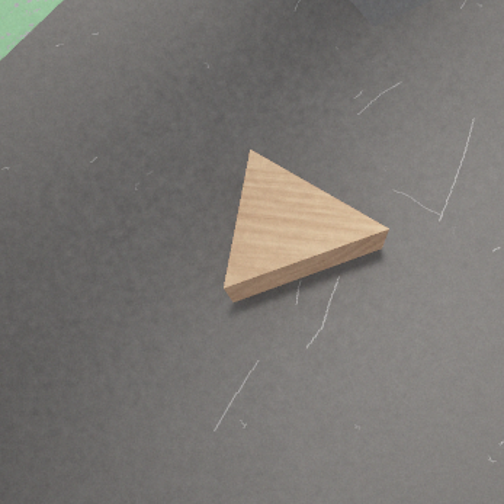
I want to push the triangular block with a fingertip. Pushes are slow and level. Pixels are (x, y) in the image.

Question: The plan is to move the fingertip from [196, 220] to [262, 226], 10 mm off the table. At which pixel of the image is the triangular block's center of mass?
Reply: [289, 229]

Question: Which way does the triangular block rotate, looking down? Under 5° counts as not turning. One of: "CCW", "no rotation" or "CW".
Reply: no rotation
